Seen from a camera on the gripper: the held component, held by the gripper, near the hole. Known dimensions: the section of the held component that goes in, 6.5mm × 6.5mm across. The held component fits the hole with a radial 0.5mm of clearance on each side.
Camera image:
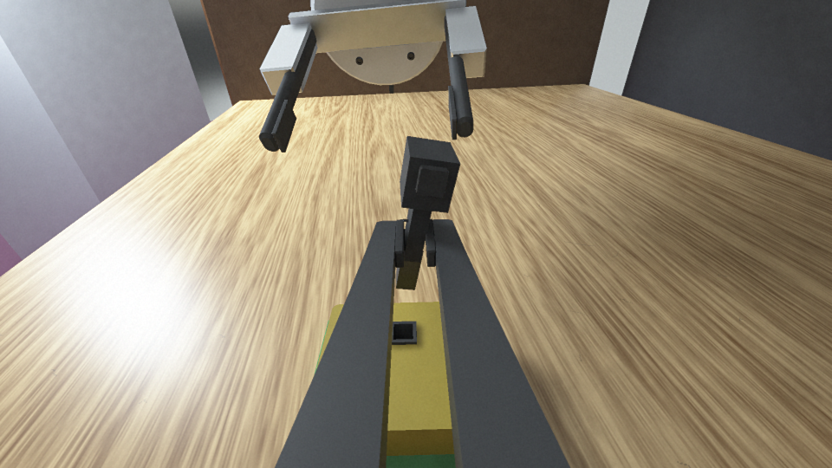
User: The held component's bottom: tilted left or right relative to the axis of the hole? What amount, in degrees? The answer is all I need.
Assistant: Left, 10.8 degrees
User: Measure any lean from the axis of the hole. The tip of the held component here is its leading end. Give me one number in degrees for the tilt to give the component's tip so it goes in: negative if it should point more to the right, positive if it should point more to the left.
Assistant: -10.8°
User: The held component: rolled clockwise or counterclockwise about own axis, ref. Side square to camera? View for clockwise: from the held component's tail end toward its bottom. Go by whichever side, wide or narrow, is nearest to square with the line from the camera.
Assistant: Counterclockwise
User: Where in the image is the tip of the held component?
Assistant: [404, 283]
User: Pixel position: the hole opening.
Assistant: [403, 331]
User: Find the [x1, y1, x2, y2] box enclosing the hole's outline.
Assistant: [393, 323, 413, 339]
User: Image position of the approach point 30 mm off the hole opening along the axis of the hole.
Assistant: [399, 269]
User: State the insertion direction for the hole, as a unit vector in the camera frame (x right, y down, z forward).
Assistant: [0.02, 0.84, 0.55]
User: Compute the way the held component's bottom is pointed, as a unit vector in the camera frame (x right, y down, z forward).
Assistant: [-0.17, 0.83, 0.53]
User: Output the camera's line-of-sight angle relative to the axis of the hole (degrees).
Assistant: 40.8 degrees
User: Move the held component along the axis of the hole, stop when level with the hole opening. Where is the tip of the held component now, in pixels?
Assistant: [407, 329]
